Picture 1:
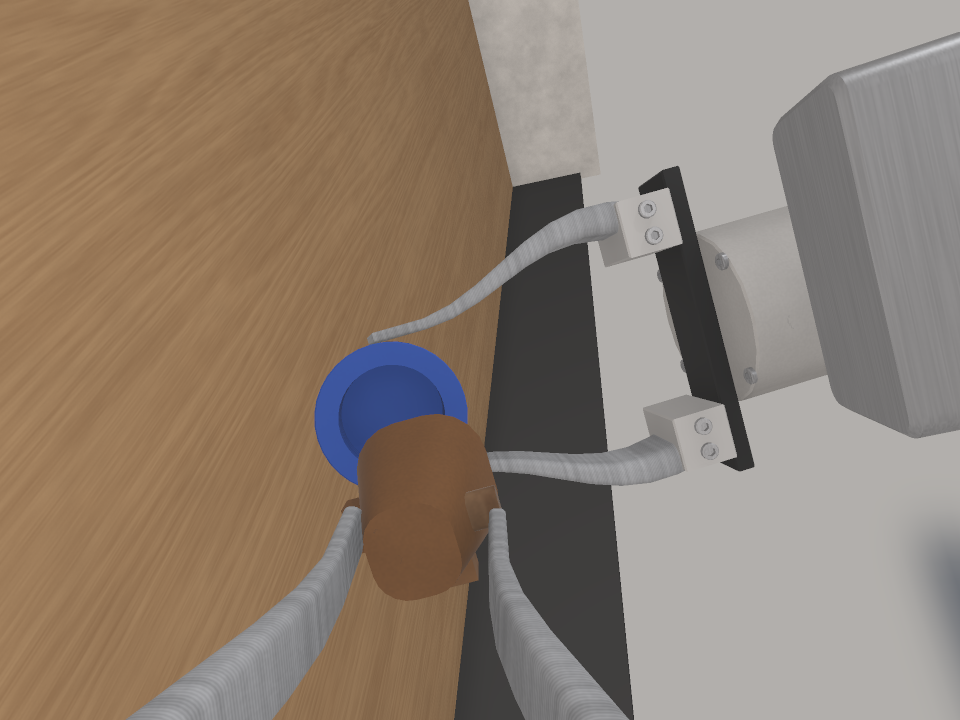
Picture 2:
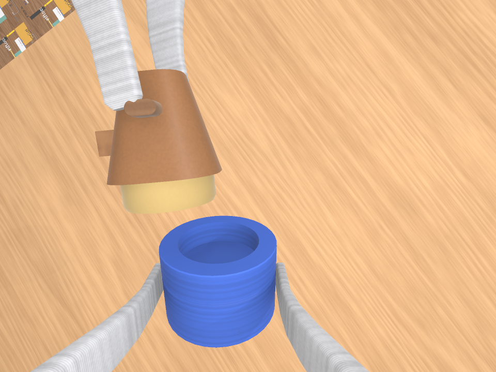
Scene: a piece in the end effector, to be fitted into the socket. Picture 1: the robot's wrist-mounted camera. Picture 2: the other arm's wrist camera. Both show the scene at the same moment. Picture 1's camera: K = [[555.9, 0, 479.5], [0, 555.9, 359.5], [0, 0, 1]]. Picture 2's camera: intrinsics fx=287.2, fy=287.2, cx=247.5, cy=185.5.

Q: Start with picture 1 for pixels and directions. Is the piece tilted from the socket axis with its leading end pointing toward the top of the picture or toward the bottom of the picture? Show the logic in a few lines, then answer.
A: Leading end at [431, 473]
30 mm back along its center line: [418, 526]
If it were straight, that would be at [440, 507]
The difference has a component of 19.0 px toward the bottom of the picture
At about 4.82 px/mm, that's 19.0 / 4.82 = 3.9 mm
Its tail end leans asin(3.9 / 30) = 7° that way, so its leading end points toward the top of the picture
So: Up
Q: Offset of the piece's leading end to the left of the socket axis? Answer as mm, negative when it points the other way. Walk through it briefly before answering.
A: Leading end at [431, 473], socket at [392, 417]
Gap along the axis ≈ 18.2 mm
Pushed straight in, it lands at [427, 458]
Its miss has a component of 35.2 px to the right
Scale that way ≈ 3.48 px/mm
Offset = 35.2 / 3.48 = 10.1 mm
So: -10.1
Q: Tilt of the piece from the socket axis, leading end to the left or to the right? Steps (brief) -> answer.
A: Leading end at [431, 473]
30 mm back along its center line: [418, 526]
If it were straight, that would be at [440, 507]
The difference has a component of 21.5 px to the left
At about 4.89 px/mm, that's 21.5 / 4.89 = 4.4 mm
Its tail end leans asin(4.4 / 30) = 8° that way, so its leading end points to the right
So: Right
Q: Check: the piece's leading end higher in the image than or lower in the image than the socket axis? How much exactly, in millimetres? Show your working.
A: Leading end at [431, 473], socket at [392, 417]
Gap along the axis ≈ 18.2 mm
Pushed straight in, it lands at [427, 458]
Its miss has a component of 41.8 px toward the bottom of the picture
Scale that way ≈ 3.44 px/mm
Offset = 41.8 / 3.44 = 12.2 mm
So: 12.2 mm lower
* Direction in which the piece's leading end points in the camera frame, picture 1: [0.00, -0.17, 0.99]
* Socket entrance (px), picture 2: [218, 240]
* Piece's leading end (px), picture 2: [171, 202]
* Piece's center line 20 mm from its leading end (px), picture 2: [163, 142]
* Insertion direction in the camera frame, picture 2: [0.00, 0.94, 0.33]
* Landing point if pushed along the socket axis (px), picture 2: [176, 249]
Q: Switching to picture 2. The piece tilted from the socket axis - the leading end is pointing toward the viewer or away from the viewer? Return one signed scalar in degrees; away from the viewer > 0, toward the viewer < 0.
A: -11
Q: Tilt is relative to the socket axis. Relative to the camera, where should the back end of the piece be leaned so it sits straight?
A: Toward the camera
